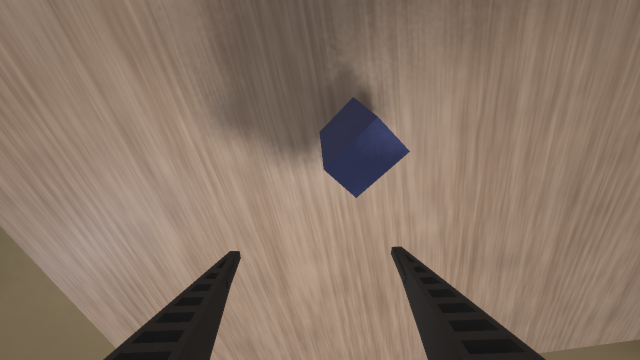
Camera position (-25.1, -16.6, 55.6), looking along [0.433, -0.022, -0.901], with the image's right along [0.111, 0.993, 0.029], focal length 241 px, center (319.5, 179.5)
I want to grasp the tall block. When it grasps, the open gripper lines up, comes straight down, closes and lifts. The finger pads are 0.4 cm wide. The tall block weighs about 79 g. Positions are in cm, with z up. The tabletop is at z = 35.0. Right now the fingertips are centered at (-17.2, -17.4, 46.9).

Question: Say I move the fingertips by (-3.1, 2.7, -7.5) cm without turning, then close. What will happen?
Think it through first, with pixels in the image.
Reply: Open fingertips: (297, 137) and (398, 136)
Their height above the table: 4.4 cm
Way in: clear.
The fingers overlap it by 3.9 cm from their tips.
Width at the pads: 4.4 cm
Once gripped, the pads press on it about 10° from head-on.
Weight: about 79 g
Center of mass: (354, 139), 0.4 cm horizontally from the middle of where it's gripped
The pads can hold that.
Answer: It's held firmly, and lifts cleanly.

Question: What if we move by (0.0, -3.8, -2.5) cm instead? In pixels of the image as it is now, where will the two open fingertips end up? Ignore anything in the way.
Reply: (185, 230) and (311, 226)

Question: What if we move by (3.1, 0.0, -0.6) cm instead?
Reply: (257, 290) and (387, 286)

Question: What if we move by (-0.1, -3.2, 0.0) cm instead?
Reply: (172, 260) and (323, 256)

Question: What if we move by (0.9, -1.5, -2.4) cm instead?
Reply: (229, 238) and (352, 235)
